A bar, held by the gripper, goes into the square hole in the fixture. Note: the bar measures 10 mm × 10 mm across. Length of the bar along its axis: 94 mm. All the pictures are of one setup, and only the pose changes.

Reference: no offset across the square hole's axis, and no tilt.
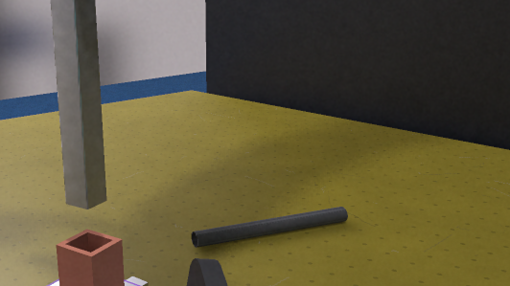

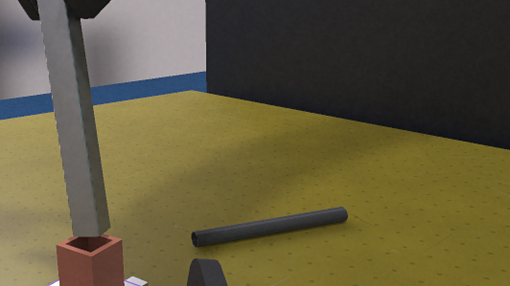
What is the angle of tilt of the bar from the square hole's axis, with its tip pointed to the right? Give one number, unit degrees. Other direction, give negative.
4.6
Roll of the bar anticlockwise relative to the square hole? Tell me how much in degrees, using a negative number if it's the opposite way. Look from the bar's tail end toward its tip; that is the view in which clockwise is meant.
18.3
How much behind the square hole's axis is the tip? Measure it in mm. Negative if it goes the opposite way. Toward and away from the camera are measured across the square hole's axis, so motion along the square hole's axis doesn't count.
1.3
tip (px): (92, 231)
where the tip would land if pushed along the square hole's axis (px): (92, 240)
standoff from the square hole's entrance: 3.1 mm

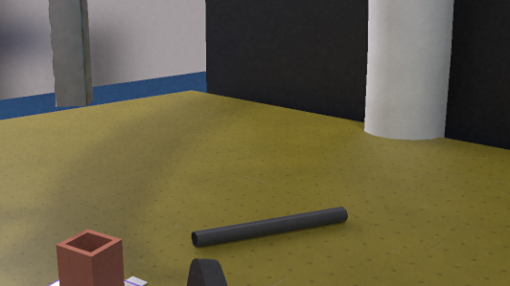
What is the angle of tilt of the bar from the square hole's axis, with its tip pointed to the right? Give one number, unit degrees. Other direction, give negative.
-0.2
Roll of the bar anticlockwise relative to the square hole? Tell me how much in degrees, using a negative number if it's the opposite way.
30.1
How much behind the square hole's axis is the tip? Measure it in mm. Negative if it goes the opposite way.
-1.9
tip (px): (74, 103)
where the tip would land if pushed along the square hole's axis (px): (84, 244)
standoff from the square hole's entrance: 47.9 mm

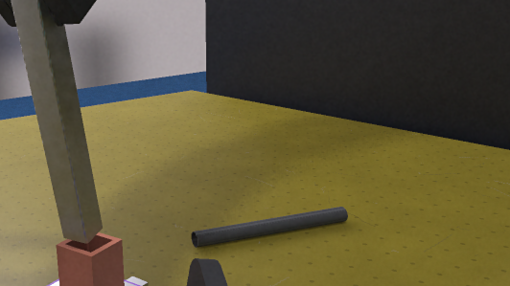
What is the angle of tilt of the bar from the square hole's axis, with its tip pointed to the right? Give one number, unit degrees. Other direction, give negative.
6.4
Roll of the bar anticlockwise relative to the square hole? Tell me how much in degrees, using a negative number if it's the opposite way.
6.3
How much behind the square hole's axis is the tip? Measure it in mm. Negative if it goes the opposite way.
0.4
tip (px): (83, 232)
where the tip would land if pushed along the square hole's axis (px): (83, 241)
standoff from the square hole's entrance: 3.4 mm

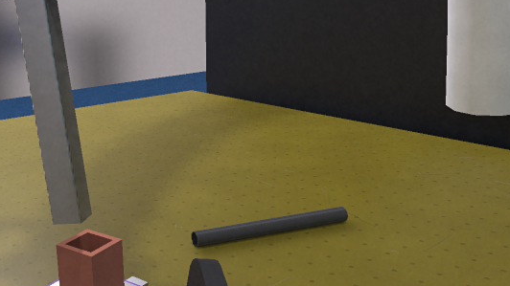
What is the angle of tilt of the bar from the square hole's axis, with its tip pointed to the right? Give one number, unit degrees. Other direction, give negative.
5.2
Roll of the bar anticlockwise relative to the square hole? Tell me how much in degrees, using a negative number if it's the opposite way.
21.5
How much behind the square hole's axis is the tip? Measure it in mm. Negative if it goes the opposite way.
-6.3
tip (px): (72, 219)
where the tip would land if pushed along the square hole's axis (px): (75, 251)
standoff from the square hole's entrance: 11.2 mm

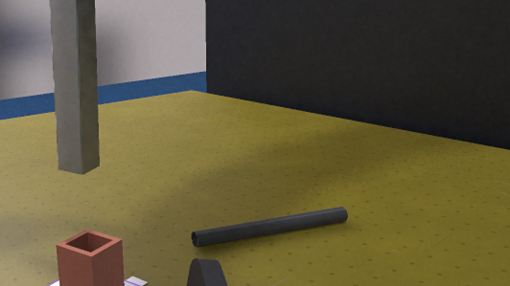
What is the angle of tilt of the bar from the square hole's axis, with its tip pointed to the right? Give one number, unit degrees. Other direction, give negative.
-1.6
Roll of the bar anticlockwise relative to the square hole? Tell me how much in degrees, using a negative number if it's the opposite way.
6.7
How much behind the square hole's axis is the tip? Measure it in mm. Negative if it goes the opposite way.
-1.4
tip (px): (79, 167)
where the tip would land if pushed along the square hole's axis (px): (84, 244)
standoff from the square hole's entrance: 26.8 mm

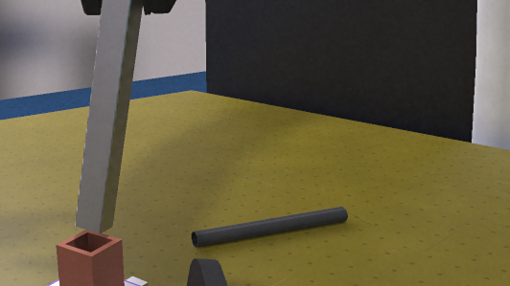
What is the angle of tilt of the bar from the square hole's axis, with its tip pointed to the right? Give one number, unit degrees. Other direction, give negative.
-10.5
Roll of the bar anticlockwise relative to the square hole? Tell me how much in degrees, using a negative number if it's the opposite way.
12.8
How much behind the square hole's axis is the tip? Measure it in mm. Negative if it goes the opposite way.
3.4
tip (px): (93, 226)
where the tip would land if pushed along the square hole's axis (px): (94, 237)
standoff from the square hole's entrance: 4.2 mm

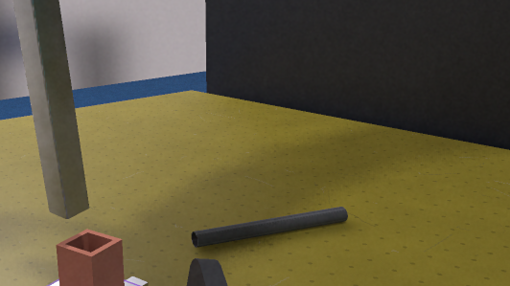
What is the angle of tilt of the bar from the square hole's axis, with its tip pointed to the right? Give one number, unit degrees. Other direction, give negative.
4.2
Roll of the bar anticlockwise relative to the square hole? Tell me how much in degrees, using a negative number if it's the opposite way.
-7.9
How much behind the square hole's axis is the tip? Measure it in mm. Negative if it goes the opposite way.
1.0
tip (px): (69, 209)
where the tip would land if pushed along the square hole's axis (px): (71, 242)
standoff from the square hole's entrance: 11.6 mm
